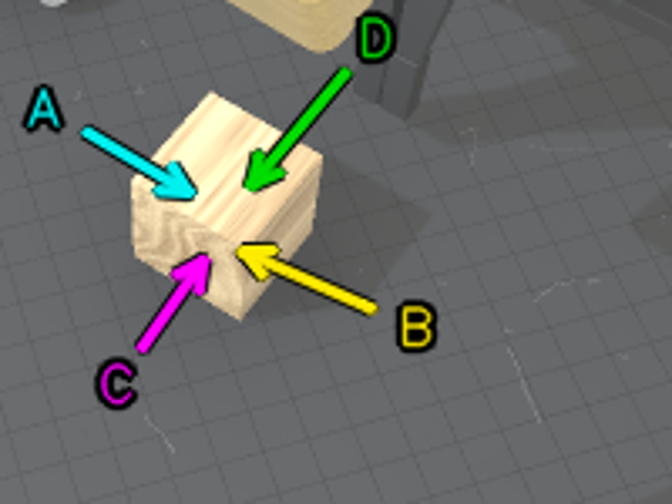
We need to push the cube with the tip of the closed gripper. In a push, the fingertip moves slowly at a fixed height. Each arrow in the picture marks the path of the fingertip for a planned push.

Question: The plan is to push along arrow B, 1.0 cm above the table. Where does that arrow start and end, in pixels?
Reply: From (371, 308) to (243, 251)

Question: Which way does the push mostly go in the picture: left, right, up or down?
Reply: left

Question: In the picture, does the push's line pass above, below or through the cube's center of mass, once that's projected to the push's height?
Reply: Below it

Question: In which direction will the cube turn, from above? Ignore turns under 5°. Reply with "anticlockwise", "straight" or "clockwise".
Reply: clockwise
